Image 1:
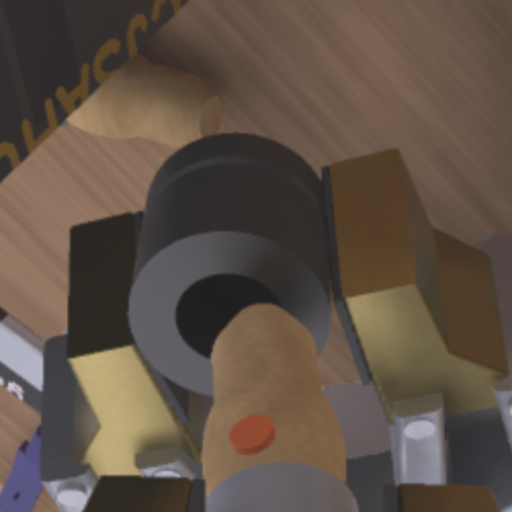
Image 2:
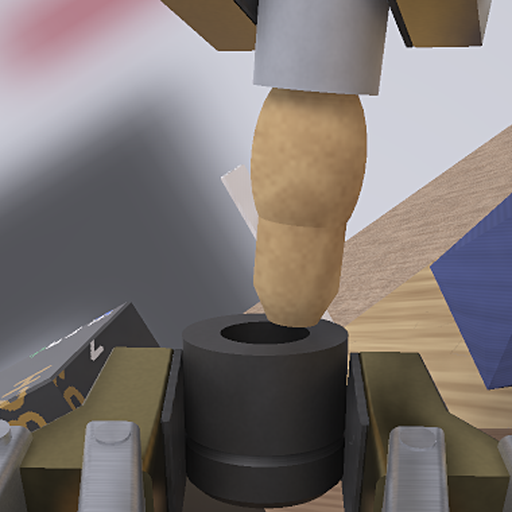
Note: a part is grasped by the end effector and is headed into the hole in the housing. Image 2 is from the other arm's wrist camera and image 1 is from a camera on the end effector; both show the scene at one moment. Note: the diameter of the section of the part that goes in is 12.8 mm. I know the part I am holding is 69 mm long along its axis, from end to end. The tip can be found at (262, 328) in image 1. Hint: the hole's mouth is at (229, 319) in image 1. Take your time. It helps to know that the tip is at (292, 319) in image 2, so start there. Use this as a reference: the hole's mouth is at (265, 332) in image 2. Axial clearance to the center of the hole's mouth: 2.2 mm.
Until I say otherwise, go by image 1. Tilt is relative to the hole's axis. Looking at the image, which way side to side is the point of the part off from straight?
Left
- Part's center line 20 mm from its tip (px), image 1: (272, 438)
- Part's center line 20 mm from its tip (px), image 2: (305, 185)
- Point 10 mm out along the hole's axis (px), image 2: (265, 267)
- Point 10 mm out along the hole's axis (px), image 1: (225, 370)
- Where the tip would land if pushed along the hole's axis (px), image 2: (292, 333)

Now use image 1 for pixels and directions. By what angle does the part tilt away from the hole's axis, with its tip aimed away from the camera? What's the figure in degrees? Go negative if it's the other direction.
-1

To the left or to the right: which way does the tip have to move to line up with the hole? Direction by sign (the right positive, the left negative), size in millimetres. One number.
-4
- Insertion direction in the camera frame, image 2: [0.00, 0.94, 0.33]
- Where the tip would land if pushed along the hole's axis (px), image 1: (263, 318)

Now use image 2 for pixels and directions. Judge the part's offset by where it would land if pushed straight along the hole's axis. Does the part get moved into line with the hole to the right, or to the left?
left

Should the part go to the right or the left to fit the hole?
It should go to the left.

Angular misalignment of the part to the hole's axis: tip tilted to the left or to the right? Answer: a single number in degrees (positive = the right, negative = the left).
-5

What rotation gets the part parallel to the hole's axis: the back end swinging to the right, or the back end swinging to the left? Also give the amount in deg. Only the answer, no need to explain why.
5 degrees left
